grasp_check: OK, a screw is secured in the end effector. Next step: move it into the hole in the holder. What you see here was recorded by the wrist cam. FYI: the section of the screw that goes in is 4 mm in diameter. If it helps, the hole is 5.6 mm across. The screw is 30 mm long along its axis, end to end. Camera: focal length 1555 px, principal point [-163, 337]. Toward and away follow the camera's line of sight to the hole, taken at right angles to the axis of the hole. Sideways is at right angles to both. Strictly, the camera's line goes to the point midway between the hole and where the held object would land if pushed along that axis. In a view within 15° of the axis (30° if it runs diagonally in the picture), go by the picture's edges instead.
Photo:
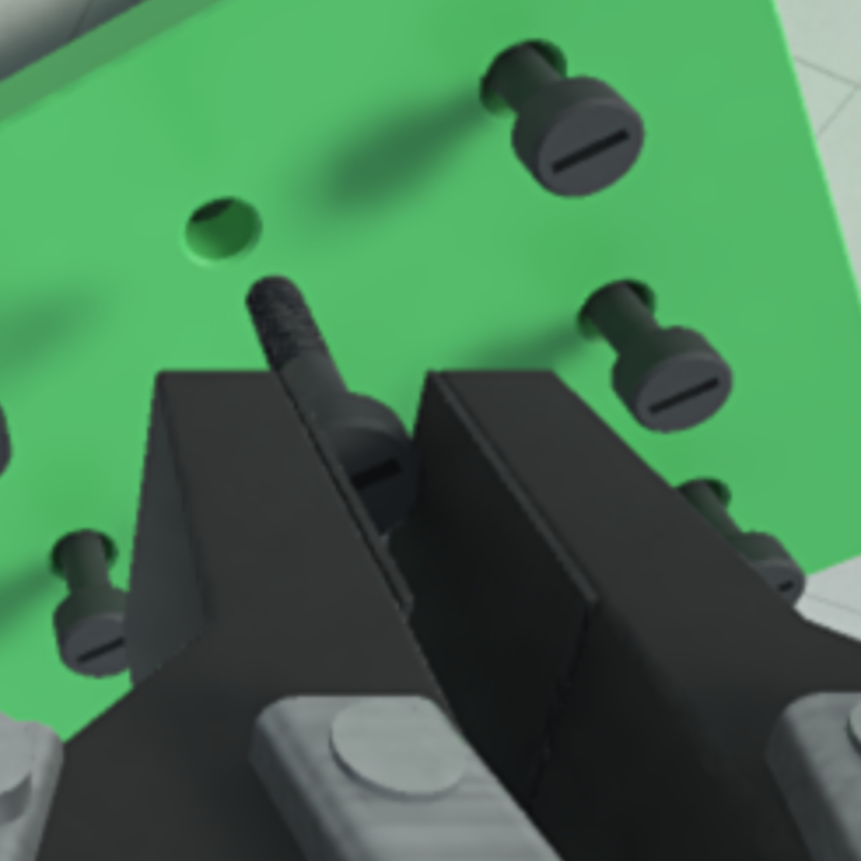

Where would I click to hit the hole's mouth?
[220, 232]
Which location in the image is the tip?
[273, 299]
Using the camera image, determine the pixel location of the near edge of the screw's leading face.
[262, 275]
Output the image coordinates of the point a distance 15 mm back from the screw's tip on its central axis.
[308, 380]
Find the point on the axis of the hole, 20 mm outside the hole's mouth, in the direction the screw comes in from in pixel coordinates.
[288, 381]
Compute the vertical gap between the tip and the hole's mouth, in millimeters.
12
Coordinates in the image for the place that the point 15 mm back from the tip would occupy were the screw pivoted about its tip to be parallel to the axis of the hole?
[333, 426]
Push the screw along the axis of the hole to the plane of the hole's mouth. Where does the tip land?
[235, 219]
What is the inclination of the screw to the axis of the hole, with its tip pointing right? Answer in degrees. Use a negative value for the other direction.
+0.9
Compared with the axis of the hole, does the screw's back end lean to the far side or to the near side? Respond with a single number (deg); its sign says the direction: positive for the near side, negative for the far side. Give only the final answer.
+14.8
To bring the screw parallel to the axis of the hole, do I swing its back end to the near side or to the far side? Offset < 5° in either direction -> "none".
far side
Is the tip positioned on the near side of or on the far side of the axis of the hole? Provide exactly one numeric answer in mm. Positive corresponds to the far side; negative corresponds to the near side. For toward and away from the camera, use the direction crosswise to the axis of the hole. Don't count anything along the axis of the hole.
-1
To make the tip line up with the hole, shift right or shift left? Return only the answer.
left
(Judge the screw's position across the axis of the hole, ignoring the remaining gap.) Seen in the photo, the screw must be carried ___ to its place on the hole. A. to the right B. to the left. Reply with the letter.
B
